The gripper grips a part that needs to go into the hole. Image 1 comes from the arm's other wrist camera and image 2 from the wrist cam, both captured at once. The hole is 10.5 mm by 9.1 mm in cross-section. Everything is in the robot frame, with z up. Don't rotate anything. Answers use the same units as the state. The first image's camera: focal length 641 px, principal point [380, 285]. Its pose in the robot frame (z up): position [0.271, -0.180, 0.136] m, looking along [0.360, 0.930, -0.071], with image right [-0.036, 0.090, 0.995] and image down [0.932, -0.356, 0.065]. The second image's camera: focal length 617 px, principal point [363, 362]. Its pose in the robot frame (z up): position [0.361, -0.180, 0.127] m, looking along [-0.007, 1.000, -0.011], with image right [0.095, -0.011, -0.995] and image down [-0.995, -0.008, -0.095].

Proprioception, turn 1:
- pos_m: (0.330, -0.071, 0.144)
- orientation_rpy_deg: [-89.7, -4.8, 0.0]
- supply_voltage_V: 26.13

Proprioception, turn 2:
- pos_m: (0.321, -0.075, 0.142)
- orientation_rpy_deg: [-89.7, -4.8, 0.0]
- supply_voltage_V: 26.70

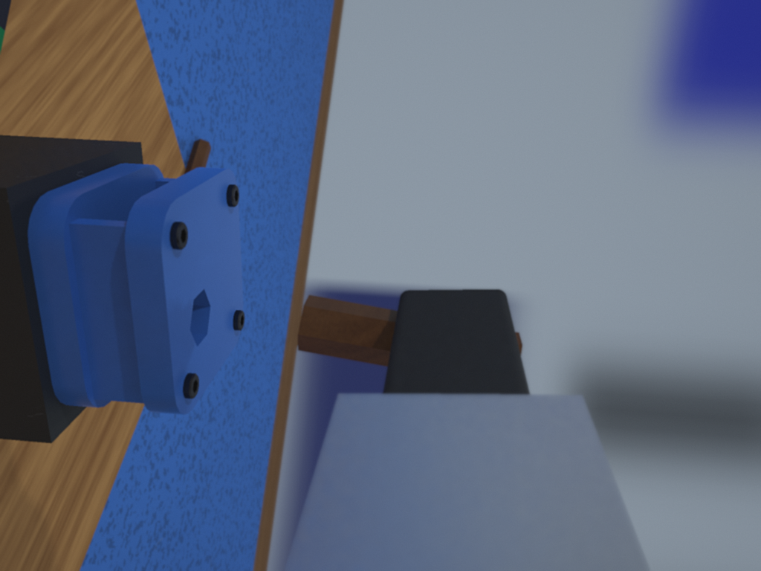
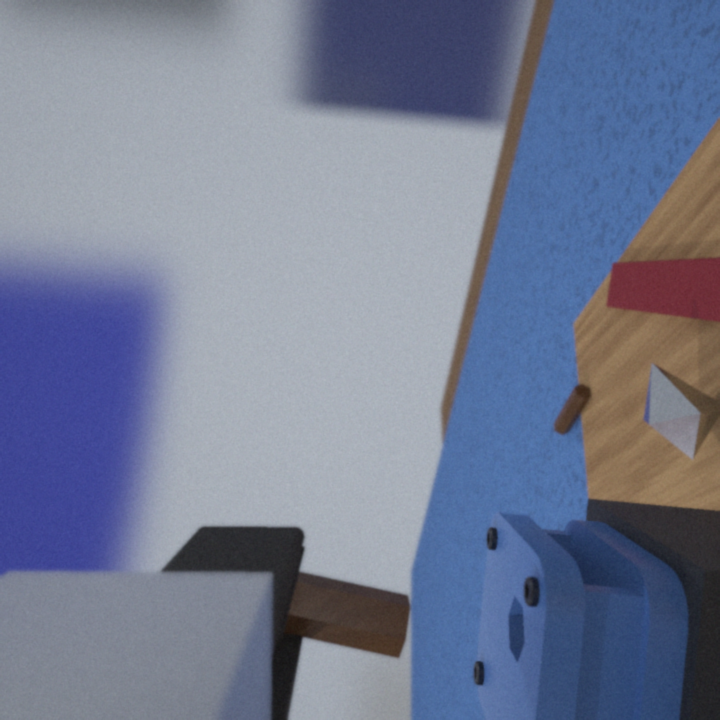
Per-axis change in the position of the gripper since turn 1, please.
(-0.009, -0.004, -0.002)

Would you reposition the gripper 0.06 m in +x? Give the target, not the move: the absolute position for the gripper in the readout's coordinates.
(0.381, -0.075, 0.142)

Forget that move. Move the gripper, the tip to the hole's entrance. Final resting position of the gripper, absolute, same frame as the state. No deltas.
(0.322, -0.074, 0.123)

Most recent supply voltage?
26.70 V
